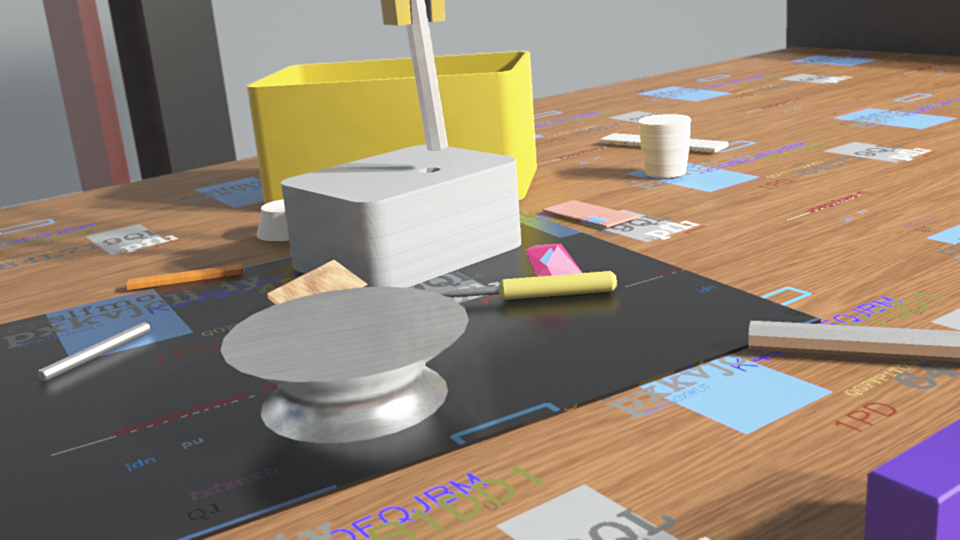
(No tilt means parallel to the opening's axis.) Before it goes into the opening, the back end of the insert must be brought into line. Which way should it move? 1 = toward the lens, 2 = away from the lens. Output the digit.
2
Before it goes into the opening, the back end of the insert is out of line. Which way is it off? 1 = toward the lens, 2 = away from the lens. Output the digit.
1
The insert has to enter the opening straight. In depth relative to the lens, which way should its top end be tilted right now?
Away from the lens
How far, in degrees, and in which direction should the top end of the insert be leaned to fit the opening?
4° to the right
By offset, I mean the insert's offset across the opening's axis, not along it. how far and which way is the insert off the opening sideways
5.0 mm right
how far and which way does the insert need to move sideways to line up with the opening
5.0 mm left
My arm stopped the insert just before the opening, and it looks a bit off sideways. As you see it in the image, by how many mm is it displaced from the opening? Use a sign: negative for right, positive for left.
-5.0 mm
